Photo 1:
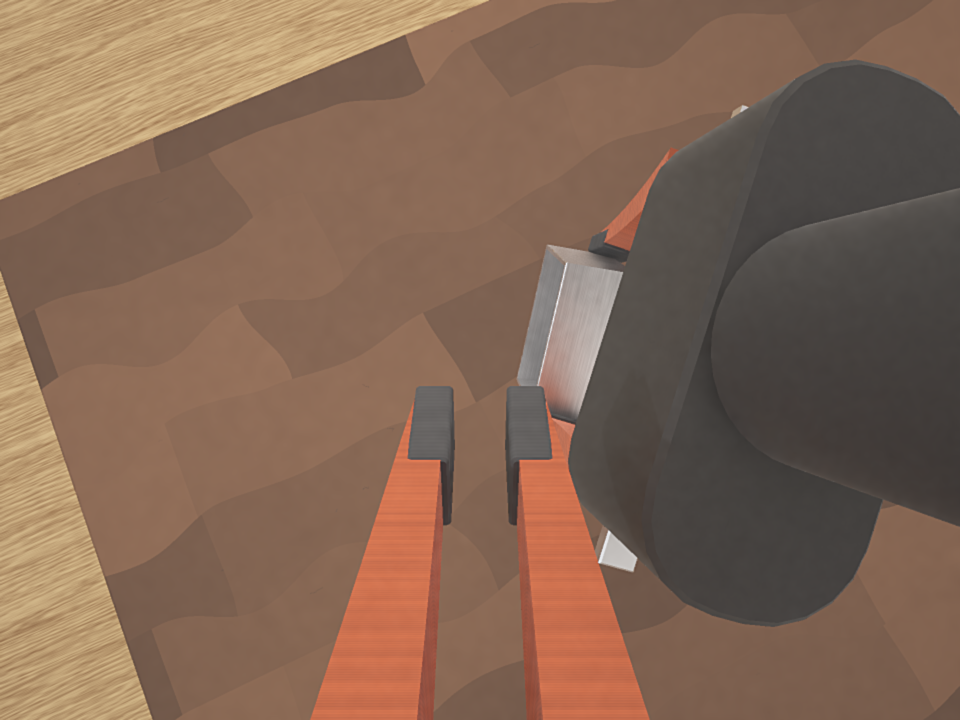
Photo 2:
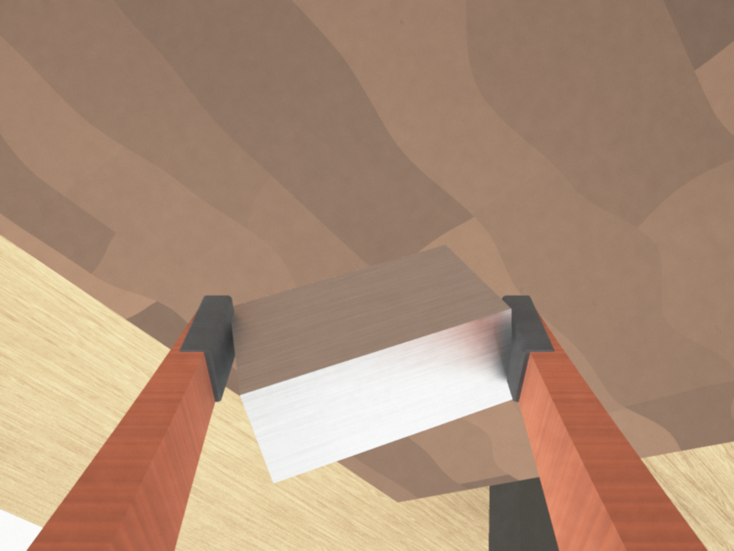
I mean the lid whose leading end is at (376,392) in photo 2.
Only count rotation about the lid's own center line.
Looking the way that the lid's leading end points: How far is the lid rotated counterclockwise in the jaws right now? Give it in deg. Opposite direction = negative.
+17
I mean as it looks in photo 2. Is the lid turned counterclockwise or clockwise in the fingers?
counterclockwise
